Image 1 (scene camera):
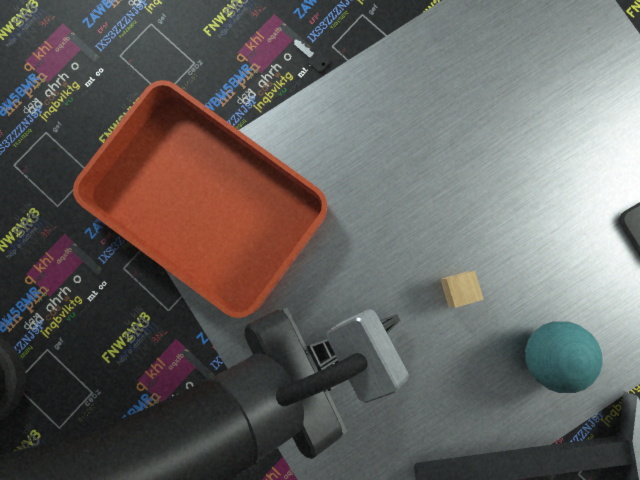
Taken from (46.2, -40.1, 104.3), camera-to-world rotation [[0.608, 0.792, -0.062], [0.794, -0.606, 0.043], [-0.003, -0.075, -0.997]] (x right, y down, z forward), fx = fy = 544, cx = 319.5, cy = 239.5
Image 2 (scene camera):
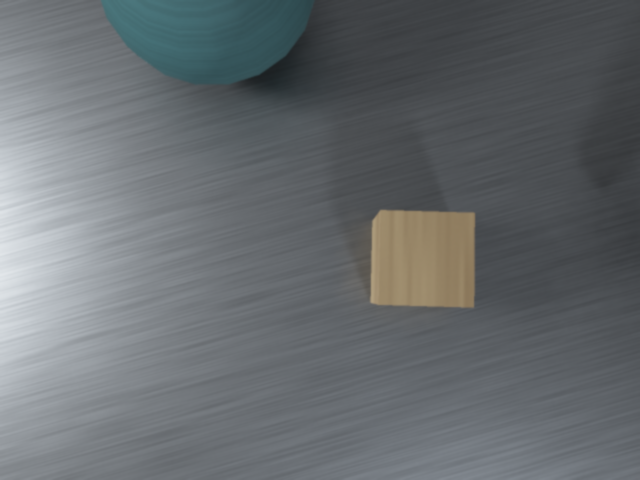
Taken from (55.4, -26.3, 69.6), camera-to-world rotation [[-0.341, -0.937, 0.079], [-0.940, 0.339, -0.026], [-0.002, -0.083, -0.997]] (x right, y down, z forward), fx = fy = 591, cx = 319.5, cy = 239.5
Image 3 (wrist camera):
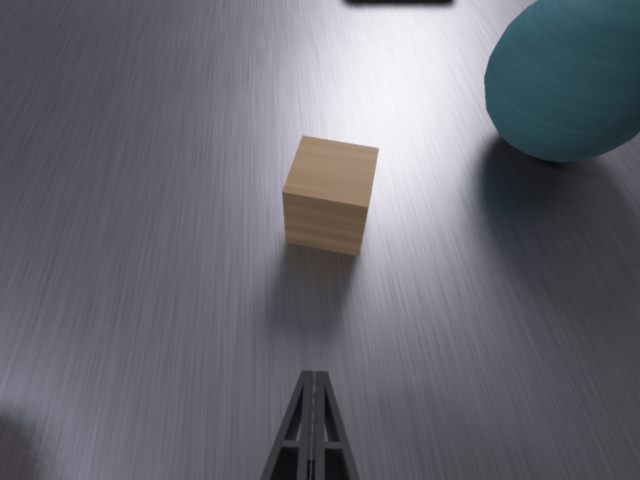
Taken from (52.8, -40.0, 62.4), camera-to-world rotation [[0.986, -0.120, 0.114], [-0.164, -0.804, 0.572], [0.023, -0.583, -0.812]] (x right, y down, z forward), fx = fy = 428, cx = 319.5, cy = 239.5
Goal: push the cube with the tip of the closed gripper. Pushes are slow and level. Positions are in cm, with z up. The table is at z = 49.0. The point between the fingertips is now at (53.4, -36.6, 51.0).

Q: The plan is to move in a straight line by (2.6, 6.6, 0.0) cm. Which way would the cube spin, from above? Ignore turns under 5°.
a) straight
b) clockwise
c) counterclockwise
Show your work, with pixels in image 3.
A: The push goes from (314, 385) to (356, 190).
In image 3, it goes mostly up.
The center of mass is at (331, 196). Projected to the push's height, it's at (331, 186).
The push's line passes right of the center of mass.
Pushing up, right of the center of mass, turns it counterclockwise.
Answer: c

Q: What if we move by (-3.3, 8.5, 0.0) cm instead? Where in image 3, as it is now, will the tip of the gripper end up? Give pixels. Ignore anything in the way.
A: (189, 168)

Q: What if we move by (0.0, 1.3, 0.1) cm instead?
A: (307, 339)

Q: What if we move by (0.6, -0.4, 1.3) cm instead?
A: (341, 380)

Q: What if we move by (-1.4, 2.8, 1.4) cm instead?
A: (246, 273)

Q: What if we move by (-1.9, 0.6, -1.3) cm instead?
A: (245, 387)

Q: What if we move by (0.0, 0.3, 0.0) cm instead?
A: (312, 375)
